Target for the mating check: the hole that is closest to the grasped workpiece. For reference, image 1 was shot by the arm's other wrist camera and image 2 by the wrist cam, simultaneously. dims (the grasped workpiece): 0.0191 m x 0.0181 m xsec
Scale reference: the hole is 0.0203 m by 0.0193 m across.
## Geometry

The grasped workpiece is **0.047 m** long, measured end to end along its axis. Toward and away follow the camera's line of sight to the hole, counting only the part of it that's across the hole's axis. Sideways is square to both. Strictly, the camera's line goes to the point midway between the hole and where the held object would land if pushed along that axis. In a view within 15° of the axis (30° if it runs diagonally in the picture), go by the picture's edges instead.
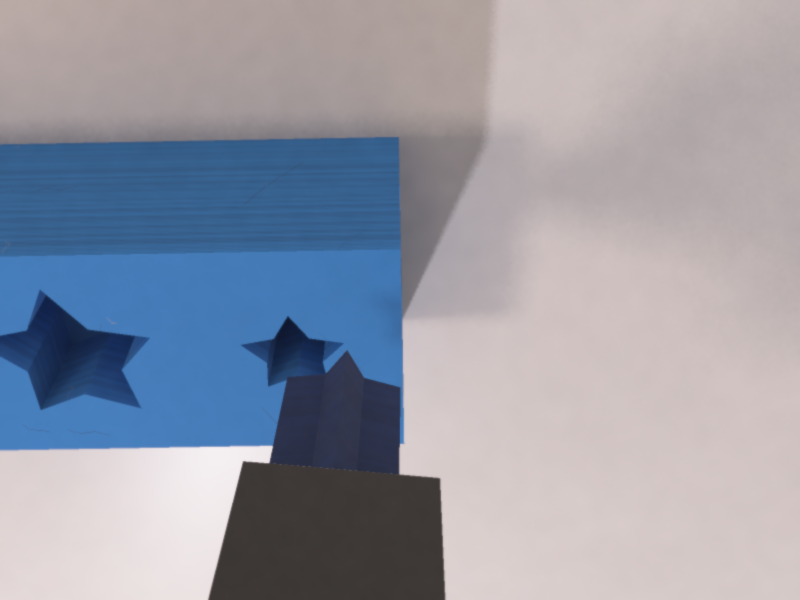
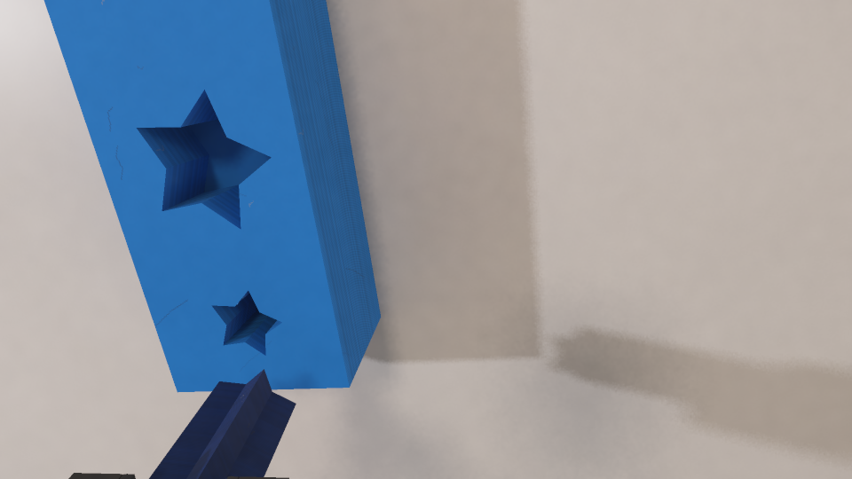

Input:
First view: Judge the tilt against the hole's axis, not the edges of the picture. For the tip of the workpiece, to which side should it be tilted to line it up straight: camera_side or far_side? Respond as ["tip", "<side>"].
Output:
["tip", "camera_side"]

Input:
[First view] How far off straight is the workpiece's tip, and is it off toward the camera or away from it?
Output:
6°, away from the camera

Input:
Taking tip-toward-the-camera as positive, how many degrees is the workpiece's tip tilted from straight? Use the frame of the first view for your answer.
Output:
-6 degrees

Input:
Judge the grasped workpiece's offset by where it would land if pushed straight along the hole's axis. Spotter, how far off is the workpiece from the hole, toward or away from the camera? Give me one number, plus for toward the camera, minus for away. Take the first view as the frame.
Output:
+10.9 mm

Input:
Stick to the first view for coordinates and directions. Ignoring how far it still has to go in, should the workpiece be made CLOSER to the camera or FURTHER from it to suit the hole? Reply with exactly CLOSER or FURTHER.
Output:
FURTHER

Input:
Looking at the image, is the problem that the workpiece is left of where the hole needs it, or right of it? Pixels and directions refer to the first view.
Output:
It's right of it.

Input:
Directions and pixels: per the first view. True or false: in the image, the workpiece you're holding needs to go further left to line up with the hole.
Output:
True

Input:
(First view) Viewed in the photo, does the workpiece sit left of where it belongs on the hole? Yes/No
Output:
No

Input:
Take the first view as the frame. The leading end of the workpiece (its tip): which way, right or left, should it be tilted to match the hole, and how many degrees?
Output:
Left, 2°

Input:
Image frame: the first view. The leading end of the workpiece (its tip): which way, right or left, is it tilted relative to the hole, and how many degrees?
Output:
Right, 2°

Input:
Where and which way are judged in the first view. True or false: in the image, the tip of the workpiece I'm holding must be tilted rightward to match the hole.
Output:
False

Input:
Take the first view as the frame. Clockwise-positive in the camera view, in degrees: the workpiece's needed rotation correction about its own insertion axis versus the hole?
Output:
-7°

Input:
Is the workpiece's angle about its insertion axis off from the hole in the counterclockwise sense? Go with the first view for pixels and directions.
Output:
No.

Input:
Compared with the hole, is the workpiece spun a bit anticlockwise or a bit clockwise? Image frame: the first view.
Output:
clockwise
